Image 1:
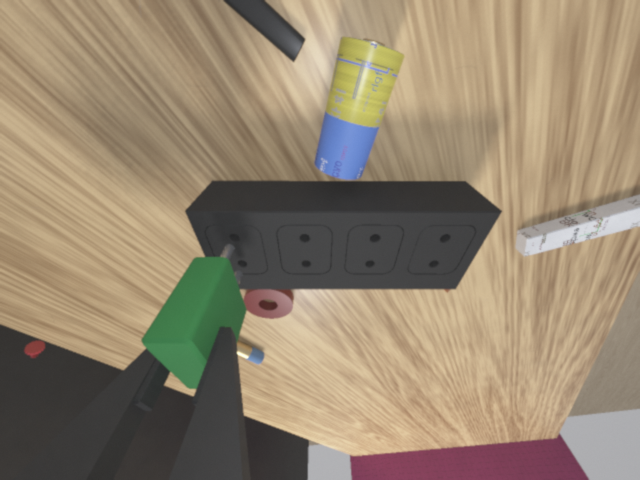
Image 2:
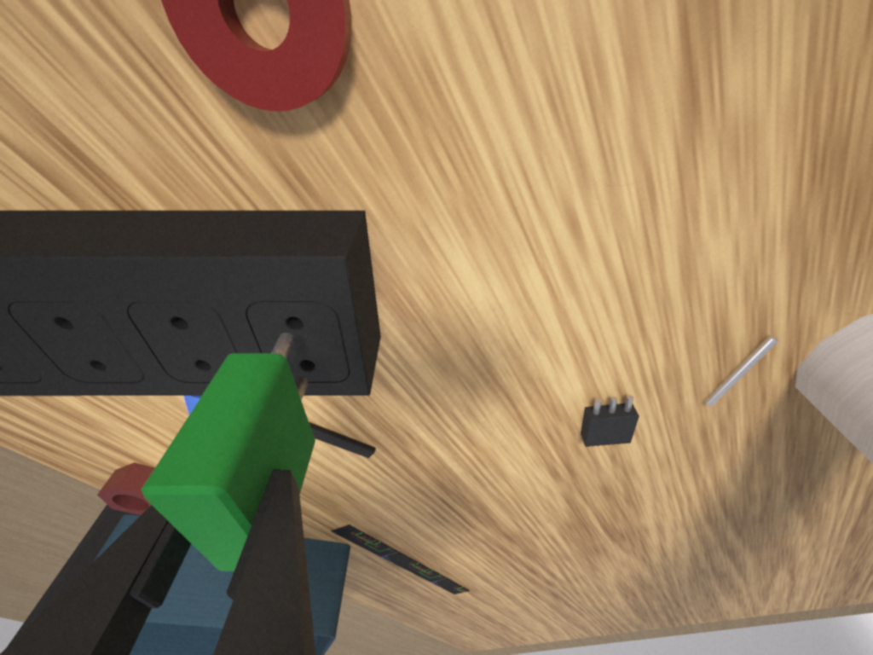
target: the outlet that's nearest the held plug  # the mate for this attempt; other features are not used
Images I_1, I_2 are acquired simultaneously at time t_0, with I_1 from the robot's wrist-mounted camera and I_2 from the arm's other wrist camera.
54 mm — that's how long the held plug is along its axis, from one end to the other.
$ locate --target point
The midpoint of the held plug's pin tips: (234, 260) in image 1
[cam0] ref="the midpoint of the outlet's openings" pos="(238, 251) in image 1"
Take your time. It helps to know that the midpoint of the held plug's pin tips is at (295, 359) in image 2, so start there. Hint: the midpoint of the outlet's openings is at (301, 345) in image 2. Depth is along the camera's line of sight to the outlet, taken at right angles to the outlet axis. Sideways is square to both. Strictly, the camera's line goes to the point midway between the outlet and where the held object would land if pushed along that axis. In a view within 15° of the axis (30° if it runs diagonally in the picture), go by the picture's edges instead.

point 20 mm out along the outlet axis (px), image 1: (226, 279)
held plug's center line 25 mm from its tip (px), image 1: (217, 299)
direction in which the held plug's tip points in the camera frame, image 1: [0.00, -0.63, 0.78]
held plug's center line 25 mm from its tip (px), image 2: (267, 423)
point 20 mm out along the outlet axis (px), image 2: (281, 390)
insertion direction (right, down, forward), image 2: [0.00, -0.63, 0.78]
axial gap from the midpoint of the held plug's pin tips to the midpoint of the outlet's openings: 7 mm
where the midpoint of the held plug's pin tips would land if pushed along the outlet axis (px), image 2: (301, 345)
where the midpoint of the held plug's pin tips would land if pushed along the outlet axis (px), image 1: (238, 251)

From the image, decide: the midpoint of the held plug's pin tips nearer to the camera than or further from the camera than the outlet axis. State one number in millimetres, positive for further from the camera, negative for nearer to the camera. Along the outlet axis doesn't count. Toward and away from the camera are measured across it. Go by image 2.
0

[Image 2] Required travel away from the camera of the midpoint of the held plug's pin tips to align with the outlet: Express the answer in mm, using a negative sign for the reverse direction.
0

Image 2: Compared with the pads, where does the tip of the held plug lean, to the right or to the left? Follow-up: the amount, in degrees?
0°

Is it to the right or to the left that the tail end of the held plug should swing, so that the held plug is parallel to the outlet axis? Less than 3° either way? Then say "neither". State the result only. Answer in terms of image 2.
neither
